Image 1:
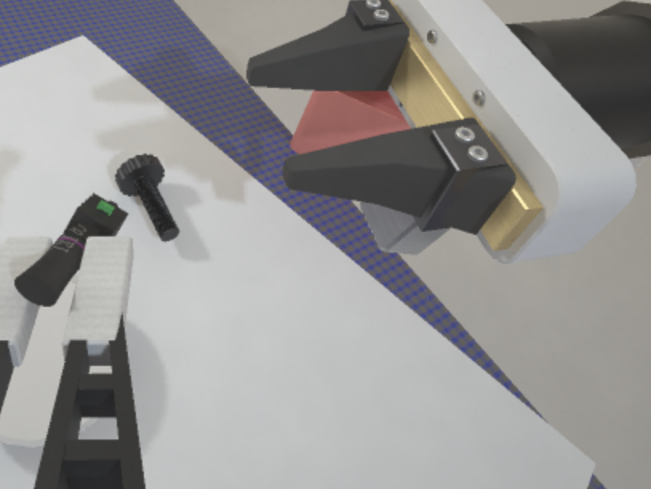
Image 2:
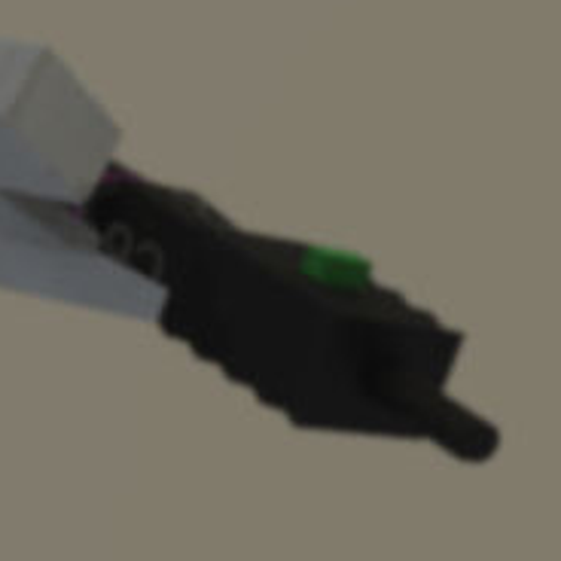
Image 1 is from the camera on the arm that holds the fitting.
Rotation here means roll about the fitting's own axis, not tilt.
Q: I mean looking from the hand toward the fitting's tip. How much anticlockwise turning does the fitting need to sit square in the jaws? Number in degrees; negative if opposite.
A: 30
